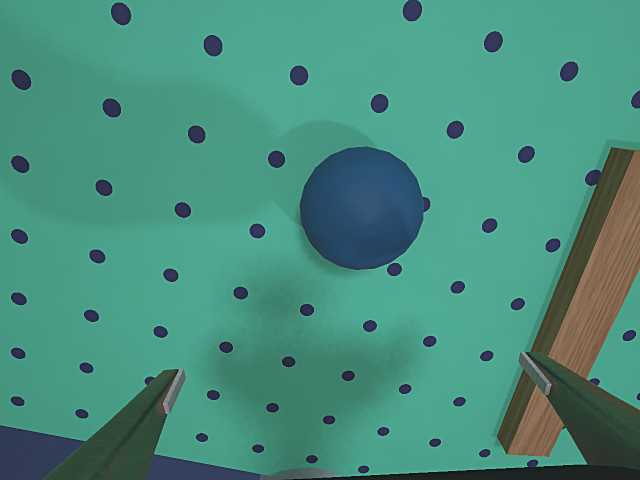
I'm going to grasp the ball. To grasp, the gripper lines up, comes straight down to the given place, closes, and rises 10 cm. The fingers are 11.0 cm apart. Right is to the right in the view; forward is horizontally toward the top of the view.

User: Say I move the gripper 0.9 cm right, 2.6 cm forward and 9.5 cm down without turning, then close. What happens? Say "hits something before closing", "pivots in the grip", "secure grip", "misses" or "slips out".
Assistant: secure grip

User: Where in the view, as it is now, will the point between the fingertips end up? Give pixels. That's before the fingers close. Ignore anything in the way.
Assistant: (351, 206)

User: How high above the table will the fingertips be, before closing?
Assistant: 1.9 cm

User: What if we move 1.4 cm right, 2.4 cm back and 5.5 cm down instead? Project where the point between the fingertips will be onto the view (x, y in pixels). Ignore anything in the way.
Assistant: (366, 325)

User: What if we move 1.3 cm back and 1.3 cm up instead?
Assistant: (356, 427)

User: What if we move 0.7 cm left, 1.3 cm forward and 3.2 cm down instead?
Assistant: (327, 284)

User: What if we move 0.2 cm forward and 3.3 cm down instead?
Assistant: (344, 306)

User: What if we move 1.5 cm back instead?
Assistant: (351, 399)

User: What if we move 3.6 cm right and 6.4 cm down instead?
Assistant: (409, 273)

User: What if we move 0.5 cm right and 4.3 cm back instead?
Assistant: (361, 455)
